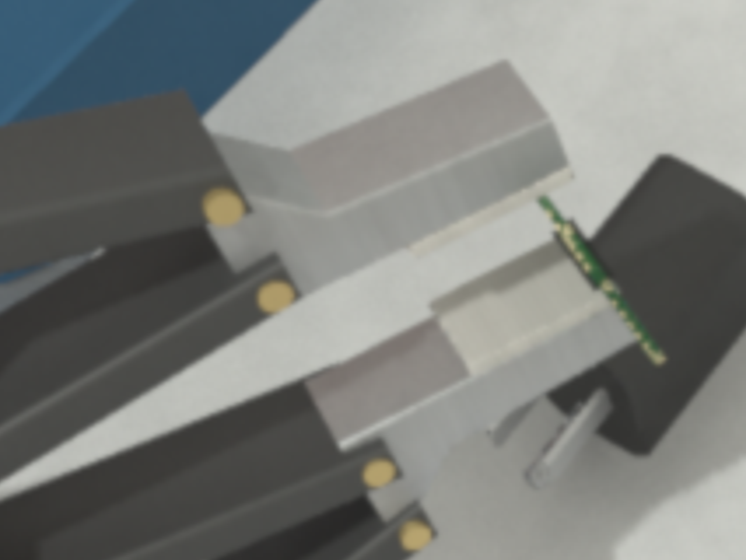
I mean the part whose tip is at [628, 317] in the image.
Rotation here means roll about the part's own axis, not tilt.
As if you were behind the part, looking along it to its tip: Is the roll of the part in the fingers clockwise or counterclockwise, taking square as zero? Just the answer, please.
clockwise
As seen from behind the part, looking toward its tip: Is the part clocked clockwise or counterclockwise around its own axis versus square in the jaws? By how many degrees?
clockwise, 12°
